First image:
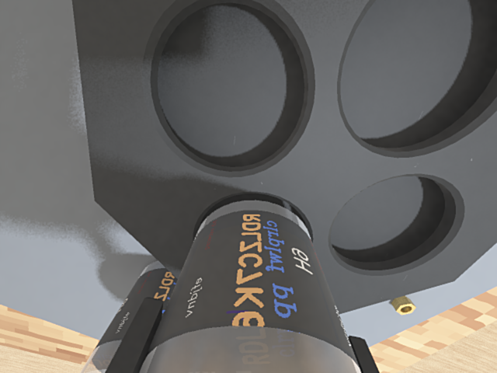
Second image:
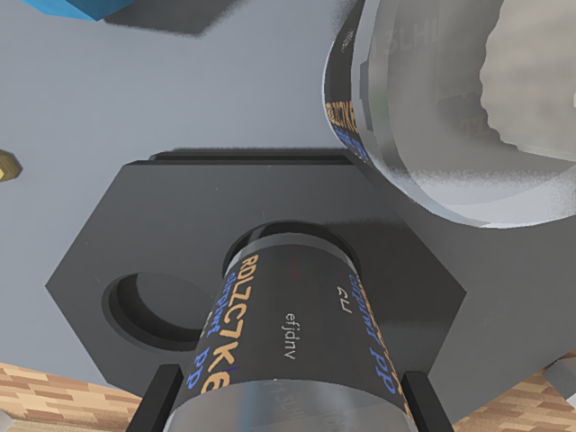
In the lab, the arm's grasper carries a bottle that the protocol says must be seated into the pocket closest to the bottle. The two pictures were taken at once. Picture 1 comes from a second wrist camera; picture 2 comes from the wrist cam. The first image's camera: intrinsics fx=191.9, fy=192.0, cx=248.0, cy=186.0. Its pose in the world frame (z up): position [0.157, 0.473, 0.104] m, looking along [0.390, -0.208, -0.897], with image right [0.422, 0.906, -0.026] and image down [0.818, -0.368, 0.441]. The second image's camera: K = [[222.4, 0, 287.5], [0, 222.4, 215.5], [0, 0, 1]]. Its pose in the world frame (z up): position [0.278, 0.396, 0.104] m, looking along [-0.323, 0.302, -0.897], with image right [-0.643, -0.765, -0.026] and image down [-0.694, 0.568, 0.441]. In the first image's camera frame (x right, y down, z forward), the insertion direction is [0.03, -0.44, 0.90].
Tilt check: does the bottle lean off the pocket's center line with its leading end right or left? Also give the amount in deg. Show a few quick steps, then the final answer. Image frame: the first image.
Leading end at [252, 246]
30 mm back along its center line: [251, 303]
If it were straight, that would be at [252, 303]
The difference has a component of 0.6 px left
At about 2.63 px/mm, that's 0.6 / 2.63 = 0.2 mm
Its tail end leans asin(0.2 / 30) = 0° that way
Answer: 0°

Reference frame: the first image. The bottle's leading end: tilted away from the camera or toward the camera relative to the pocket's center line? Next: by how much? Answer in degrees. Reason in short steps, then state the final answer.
If it were straight, the bottle would be seen about 44° from end-on
It's seen about 44° from end-on
Its tail end leans 44 - 44 = 0°
Answer: 0°
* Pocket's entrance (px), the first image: [252, 244]
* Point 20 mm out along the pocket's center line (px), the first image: [252, 276]
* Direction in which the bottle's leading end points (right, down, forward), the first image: [0.03, -0.44, 0.90]
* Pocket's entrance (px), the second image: [291, 281]
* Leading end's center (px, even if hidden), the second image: [291, 286]
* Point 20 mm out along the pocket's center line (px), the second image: [290, 318]
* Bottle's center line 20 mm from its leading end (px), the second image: [291, 325]
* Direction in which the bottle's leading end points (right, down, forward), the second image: [0.02, -0.44, 0.90]
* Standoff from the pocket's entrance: 2.6 mm
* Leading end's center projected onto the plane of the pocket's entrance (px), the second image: [291, 282]
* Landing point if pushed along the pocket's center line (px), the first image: [252, 243]
